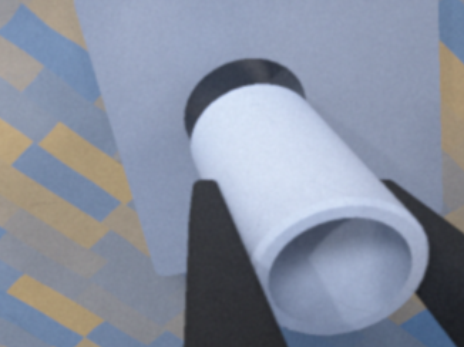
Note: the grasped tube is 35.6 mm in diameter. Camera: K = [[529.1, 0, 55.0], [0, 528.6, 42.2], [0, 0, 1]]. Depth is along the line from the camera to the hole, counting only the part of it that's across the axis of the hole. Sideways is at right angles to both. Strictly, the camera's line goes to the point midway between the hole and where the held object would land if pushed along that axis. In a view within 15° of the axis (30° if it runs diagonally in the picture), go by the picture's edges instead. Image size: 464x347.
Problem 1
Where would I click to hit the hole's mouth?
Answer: (244, 113)
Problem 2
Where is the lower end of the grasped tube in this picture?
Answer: (254, 140)
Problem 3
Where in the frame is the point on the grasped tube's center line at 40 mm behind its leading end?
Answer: (319, 243)
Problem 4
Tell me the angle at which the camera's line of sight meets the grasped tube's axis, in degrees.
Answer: 38°
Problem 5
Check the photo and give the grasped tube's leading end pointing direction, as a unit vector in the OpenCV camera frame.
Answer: [0.00, -0.37, 0.93]
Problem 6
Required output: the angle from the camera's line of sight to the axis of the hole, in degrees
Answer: 36°
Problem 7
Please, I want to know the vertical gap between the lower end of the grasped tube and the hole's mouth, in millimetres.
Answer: 9 mm
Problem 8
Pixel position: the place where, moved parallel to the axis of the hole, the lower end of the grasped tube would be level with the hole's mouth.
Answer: (243, 123)
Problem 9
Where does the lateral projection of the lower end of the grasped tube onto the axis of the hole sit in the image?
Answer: (255, 130)
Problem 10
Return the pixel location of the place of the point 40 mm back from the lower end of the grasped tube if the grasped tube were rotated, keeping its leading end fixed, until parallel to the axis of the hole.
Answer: (318, 245)
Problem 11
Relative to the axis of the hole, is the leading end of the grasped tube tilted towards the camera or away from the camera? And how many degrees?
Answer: away, 1°
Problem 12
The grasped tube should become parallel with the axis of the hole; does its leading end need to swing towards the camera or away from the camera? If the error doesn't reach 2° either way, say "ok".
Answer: ok
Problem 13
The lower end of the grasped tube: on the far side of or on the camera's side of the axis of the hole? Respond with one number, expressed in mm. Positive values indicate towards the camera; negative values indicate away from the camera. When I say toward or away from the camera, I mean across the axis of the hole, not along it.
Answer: -3
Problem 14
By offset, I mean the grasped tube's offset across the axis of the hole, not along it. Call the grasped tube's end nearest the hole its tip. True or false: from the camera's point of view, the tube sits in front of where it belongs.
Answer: False
